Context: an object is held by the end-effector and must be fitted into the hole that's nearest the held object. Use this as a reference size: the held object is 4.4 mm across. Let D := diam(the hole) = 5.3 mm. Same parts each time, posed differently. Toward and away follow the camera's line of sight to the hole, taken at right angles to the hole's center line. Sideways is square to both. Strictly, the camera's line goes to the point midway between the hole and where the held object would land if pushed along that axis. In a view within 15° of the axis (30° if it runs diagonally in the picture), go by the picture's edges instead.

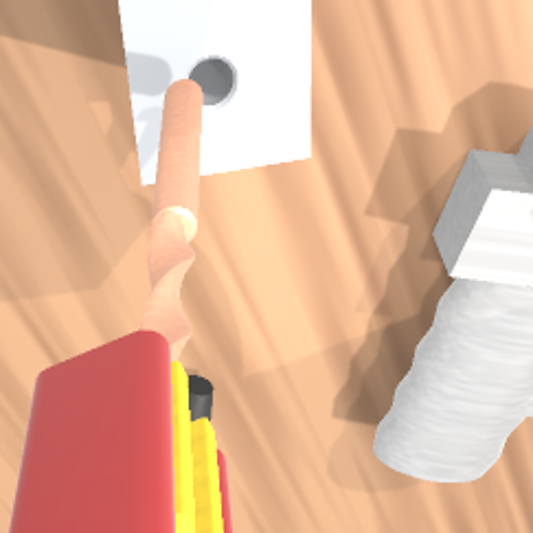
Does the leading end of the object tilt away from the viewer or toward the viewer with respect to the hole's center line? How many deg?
3.8° toward

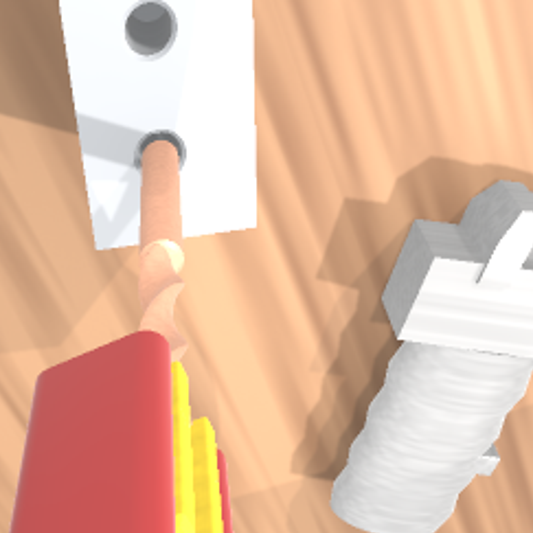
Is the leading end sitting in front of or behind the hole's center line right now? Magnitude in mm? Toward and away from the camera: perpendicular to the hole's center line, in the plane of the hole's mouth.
0.0 mm
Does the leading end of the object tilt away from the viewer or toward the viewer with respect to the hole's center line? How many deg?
0.0°

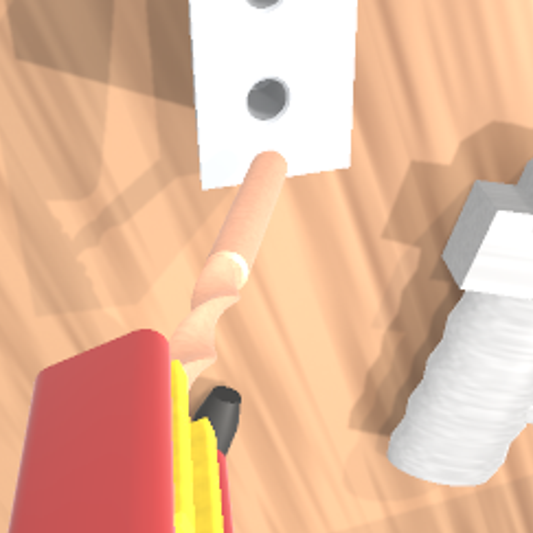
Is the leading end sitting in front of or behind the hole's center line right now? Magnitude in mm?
0.2 mm behind

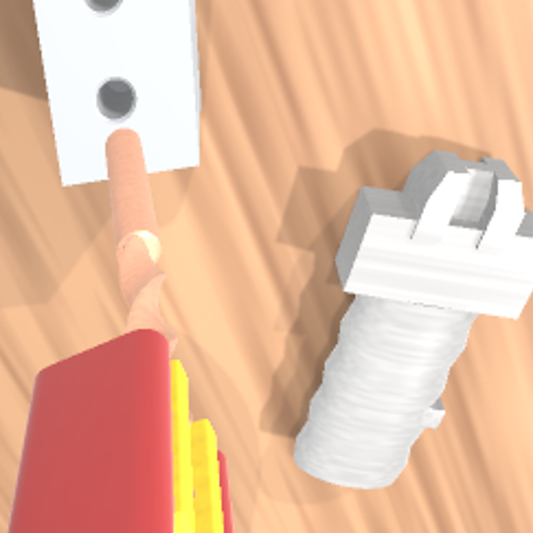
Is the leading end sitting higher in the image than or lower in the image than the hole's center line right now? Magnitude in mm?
1.3 mm higher
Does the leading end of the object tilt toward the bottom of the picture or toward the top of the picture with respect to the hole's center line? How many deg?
3.6° up

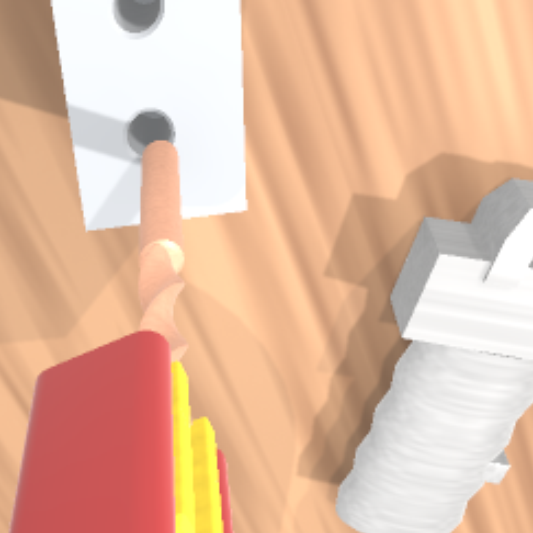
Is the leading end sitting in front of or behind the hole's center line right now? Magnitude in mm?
1.7 mm behind
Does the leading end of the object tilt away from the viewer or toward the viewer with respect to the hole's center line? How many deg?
0.7° toward

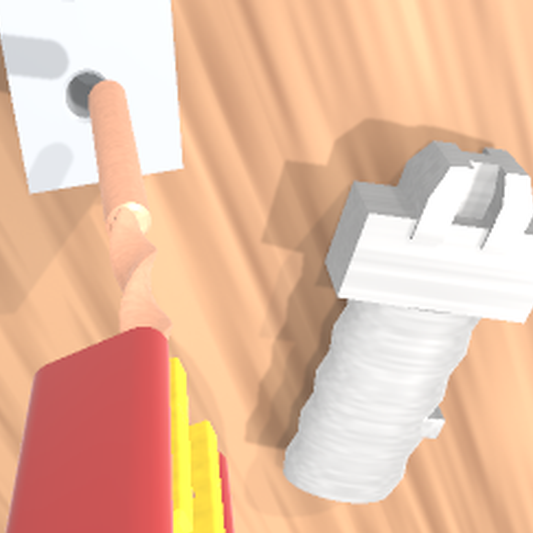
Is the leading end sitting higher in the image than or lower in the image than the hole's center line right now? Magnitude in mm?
2.4 mm higher
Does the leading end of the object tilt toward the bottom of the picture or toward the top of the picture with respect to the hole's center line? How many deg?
7.8° up

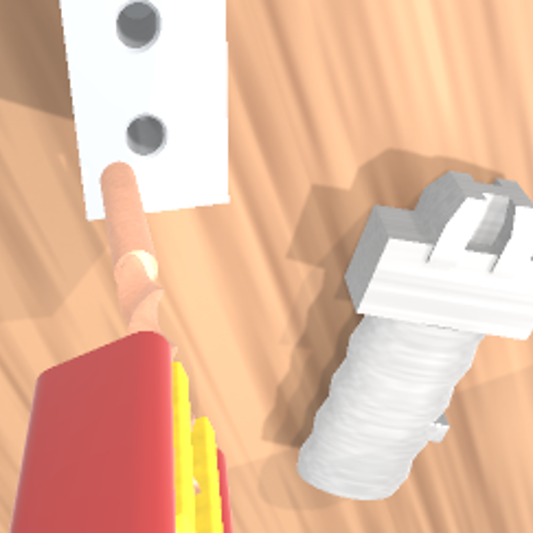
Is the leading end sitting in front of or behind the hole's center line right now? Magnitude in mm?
1.1 mm in front
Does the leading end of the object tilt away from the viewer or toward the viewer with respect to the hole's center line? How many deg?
2.8° away

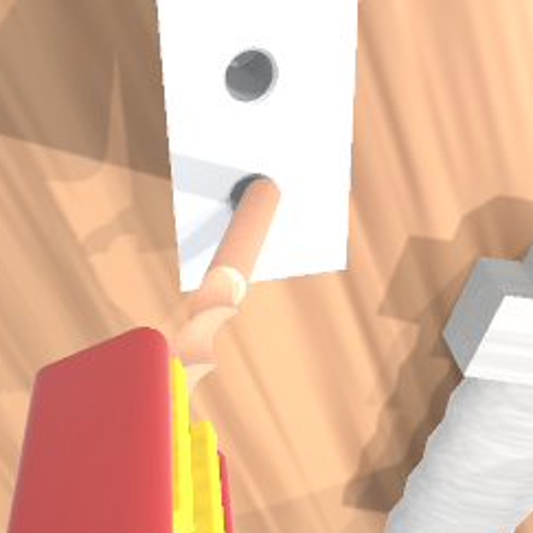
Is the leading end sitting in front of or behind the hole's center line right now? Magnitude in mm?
0.3 mm in front
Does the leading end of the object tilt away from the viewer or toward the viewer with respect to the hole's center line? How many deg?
7.3° away
